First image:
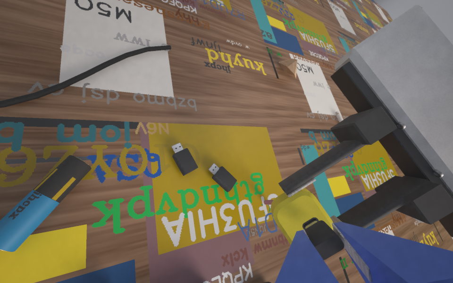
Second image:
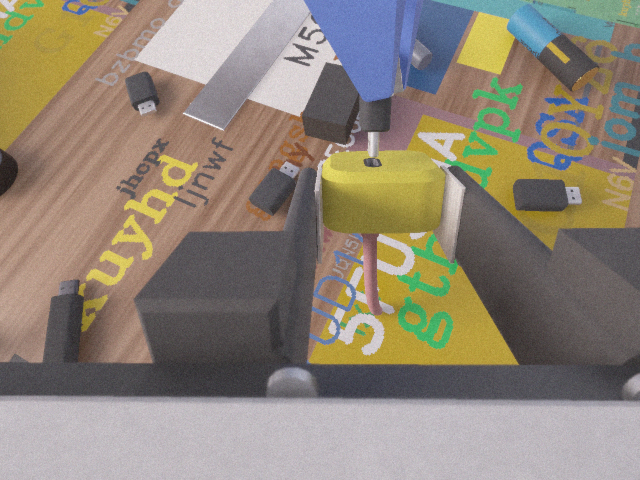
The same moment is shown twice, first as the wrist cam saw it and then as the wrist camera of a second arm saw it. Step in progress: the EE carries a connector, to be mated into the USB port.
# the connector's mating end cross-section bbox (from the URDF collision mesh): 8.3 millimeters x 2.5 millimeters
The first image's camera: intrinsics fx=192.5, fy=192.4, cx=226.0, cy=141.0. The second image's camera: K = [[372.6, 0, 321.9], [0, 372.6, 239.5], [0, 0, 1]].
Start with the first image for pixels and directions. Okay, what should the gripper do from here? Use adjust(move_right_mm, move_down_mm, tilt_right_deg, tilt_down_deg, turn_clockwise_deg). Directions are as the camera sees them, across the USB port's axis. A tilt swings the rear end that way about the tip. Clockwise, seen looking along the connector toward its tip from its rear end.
adjust(0.2, 0.0, 0, 0, 0)
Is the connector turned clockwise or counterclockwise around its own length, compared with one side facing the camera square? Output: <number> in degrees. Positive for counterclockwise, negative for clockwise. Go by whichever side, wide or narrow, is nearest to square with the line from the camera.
-4
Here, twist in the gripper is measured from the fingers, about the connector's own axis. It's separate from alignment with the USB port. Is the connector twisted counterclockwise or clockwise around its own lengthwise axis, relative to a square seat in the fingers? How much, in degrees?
counterclockwise, 18°
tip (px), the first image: (311, 225)
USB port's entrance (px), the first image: (310, 223)
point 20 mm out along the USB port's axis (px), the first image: (322, 239)
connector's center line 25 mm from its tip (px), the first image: (328, 247)
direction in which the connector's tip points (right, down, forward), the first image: [0.12, 0.02, 0.99]
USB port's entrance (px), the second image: (372, 162)
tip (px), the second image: (373, 154)
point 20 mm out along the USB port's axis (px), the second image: (375, 84)
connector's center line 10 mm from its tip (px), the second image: (374, 116)
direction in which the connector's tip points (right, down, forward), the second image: [0.02, 0.90, 0.43]
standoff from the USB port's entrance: 2.3 mm
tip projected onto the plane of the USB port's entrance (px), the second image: (372, 162)
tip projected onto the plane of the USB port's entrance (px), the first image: (310, 223)
